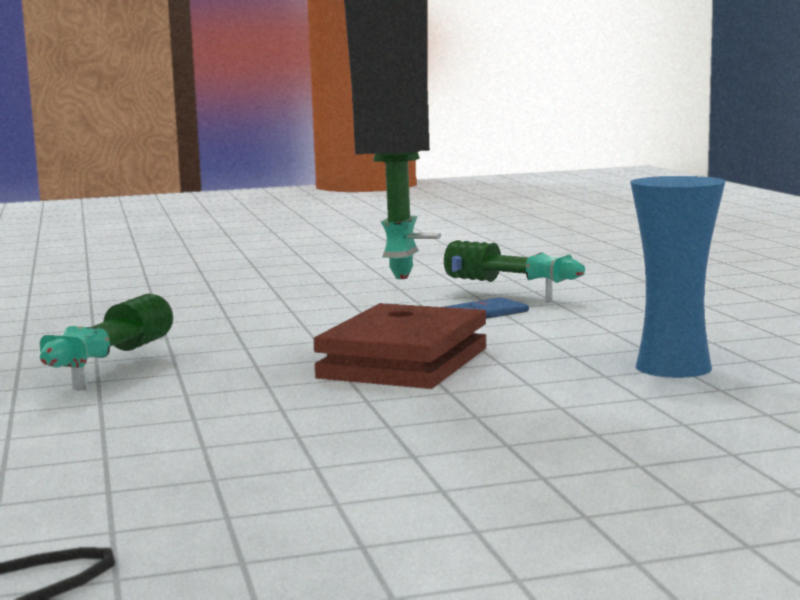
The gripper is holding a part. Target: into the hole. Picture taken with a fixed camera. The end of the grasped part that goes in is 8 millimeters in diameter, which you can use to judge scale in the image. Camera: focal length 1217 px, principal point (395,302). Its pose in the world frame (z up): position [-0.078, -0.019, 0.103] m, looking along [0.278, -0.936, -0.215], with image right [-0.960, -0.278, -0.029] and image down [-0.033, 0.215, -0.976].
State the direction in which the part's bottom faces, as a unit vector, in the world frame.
[-0.02, 0.00, -1.00]
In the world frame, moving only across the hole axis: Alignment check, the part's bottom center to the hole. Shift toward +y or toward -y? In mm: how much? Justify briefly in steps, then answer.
Move to the right ≈ -0.7 mm, along [-0.96, -0.28, 0.00]
Move away from the viewer ≈ -6.6 mm, along [0.28, -0.96, 0.00]
y: -0.7 × -0.28 + -6.6 × -0.96 = 6.5 mm
Answer: 6.5 mm +y
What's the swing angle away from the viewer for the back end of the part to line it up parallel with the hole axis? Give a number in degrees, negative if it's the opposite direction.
0
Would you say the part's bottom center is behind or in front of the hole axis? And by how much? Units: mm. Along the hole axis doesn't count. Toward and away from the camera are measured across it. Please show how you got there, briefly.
Bottom at (401,278), hole at (400,313)
Gap along the axis ≈ 10.5 mm
Pushed straight in, it lands at (402,309)
Its miss has a component of 4.4 px away from the viewer
Scale that way ≈ 0.67 px/mm
Offset = 4.4 / 0.67 = 6.6 mm
Answer: 6.6 mm behind
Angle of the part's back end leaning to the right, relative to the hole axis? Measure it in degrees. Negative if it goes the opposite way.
-1
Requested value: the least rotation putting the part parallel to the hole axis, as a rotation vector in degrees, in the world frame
[0, -1, 0]
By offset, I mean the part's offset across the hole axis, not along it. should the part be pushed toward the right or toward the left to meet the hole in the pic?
toward the left
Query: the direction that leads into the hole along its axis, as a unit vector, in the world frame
[0.00, 0.00, -1.00]
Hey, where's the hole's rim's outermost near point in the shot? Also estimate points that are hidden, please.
(400,316)
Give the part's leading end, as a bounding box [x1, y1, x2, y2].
[395, 277, 407, 279]
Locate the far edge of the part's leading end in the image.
(401,277)
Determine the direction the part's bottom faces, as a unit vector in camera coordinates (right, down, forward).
[0.04, 0.98, 0.21]
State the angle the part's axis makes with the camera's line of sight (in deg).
79
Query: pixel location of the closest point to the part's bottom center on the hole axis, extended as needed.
(399,282)
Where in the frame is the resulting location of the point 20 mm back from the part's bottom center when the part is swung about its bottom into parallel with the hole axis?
(400,218)
